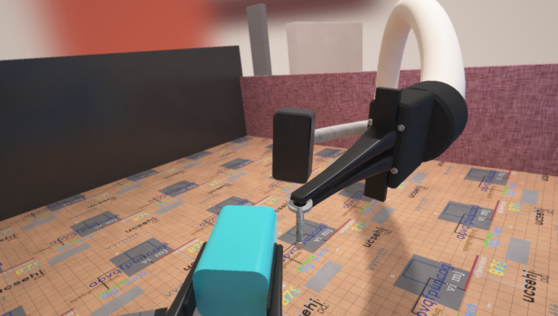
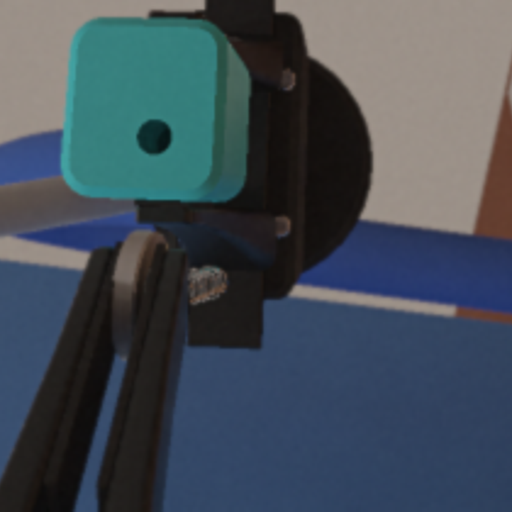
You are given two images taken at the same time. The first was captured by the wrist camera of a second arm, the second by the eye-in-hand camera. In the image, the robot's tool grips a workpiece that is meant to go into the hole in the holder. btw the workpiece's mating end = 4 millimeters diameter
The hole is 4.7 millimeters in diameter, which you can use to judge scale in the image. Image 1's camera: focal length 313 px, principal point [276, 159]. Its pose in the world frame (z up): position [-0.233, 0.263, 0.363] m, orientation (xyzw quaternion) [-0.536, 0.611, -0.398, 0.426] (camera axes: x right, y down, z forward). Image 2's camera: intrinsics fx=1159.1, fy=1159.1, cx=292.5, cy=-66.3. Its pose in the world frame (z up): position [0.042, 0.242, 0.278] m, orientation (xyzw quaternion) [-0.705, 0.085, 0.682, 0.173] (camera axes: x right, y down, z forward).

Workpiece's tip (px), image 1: [299, 246]
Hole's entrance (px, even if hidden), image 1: [258, 229]
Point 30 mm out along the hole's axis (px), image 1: [265, 194]
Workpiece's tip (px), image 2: [213, 282]
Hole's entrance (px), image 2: [154, 137]
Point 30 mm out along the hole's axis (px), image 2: [110, 120]
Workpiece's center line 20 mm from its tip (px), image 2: [167, 290]
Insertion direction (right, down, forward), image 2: [0.04, 0.23, 0.97]
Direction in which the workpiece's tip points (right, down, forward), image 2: [0.19, 0.24, 0.95]
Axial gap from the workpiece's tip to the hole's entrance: 0 mm
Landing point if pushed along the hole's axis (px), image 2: [213, 282]
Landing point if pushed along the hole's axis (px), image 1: [299, 246]
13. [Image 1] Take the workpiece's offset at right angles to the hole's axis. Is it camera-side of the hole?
No.
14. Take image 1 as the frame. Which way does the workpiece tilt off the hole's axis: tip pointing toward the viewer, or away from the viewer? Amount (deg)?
Away, 8°
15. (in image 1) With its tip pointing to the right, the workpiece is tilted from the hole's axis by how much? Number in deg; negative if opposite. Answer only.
+1
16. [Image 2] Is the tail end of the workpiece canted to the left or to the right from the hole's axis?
Left
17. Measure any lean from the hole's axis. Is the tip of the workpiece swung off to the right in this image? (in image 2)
Yes.
